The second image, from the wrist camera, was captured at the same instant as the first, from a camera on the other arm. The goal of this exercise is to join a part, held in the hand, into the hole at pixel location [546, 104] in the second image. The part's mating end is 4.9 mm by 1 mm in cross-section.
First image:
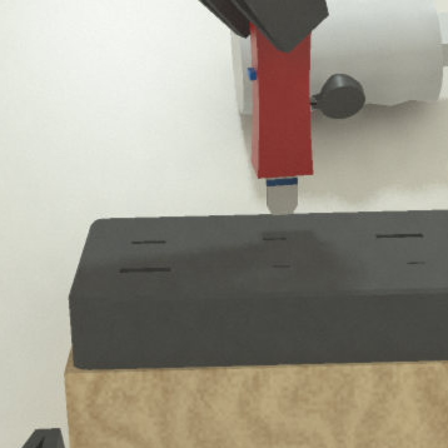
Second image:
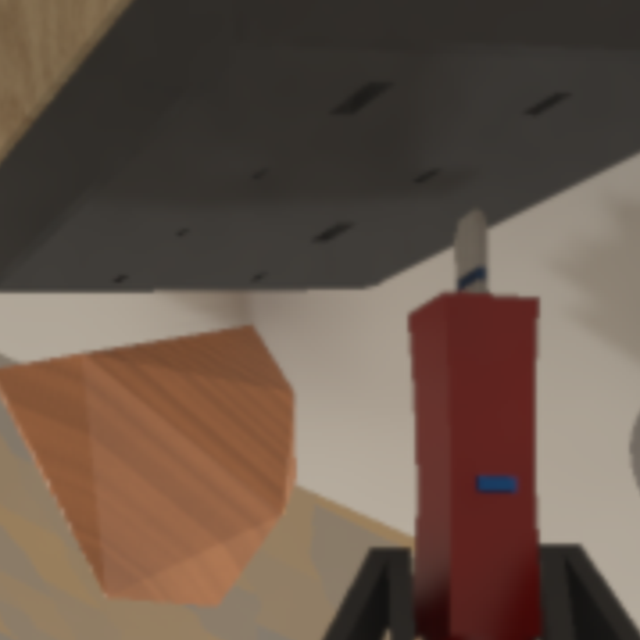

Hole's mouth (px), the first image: [148, 242]
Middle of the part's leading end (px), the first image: [282, 214]
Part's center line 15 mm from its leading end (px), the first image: [281, 123]
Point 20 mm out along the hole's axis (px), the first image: [143, 116]
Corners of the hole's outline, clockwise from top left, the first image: [132, 241], [165, 240], [165, 243], [131, 243]
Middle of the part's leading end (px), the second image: [470, 215]
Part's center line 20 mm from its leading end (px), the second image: [474, 453]
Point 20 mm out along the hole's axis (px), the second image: [574, 380]
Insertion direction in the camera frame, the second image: [-0.09, -0.99, 0.12]
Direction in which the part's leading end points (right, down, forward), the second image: [0.00, -0.99, 0.17]
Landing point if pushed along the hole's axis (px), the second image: [467, 181]
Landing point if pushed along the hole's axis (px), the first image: [282, 231]
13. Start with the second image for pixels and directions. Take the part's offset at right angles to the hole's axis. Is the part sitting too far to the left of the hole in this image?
Yes
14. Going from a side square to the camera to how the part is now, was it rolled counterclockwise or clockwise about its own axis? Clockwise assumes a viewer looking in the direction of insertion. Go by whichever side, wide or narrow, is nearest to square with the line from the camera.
Clockwise
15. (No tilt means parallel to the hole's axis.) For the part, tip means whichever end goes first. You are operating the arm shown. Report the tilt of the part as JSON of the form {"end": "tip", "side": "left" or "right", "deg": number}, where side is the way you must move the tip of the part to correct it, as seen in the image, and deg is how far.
{"end": "tip", "side": "left", "deg": 4}
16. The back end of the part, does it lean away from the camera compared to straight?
No
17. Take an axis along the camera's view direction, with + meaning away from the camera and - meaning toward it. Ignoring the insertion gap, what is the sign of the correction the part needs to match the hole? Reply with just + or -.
-
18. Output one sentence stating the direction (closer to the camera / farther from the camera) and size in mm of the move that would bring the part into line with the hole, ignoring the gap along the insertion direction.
Move it 21.1 mm closer to the camera.
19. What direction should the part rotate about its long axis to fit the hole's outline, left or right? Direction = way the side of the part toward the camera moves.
Right
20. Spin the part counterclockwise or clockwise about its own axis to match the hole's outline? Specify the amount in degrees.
5° clockwise
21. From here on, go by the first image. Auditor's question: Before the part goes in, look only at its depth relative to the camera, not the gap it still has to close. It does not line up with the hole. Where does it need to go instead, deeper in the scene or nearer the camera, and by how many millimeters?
Nearer the camera, 4.8 mm
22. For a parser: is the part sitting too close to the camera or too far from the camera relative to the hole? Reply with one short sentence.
It is too far from the camera.
